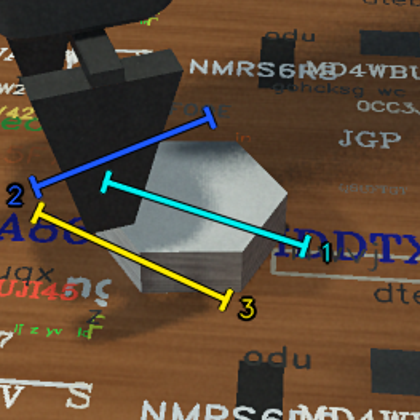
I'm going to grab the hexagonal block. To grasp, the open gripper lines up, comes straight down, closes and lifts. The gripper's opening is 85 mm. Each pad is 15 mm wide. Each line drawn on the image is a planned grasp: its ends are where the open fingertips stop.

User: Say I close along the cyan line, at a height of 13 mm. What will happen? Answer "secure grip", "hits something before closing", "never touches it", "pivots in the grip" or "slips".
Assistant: secure grip
